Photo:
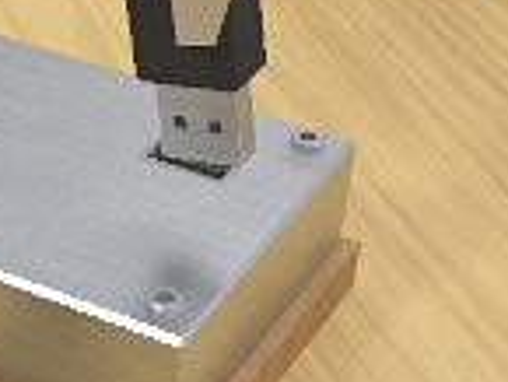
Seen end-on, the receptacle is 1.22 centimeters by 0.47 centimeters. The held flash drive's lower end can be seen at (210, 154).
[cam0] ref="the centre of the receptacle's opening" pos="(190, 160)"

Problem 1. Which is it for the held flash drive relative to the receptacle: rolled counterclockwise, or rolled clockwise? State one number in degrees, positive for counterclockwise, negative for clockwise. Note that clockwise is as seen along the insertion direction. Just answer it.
-2.5

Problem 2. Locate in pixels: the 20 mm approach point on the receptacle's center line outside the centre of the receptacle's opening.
(201, 39)

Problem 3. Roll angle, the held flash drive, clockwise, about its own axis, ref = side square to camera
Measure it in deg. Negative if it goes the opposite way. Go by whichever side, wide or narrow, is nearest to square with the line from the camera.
+32.2

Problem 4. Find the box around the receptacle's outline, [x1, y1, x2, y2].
[145, 141, 235, 180]

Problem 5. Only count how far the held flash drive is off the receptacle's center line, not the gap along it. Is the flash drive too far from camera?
No

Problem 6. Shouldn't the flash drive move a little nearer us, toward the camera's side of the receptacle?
No

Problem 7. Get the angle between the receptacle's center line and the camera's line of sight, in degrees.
56.5°

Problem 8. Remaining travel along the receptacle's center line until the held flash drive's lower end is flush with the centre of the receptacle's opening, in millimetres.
11.1 mm

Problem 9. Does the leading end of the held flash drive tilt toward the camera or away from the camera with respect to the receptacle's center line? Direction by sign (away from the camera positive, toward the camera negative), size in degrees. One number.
-5.2

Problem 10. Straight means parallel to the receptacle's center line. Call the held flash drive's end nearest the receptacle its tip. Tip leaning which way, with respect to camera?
Toward the camera.

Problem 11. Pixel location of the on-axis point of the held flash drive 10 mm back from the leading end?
(202, 87)

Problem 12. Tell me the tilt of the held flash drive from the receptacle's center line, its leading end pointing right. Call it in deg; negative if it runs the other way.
+10.8

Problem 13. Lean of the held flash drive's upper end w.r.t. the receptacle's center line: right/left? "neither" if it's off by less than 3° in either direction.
left

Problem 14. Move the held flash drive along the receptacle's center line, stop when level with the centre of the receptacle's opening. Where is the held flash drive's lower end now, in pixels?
(203, 221)

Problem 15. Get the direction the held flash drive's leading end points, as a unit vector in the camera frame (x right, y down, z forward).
[0.21, 0.79, 0.57]

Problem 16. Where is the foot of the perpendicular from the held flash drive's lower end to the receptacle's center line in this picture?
(196, 94)
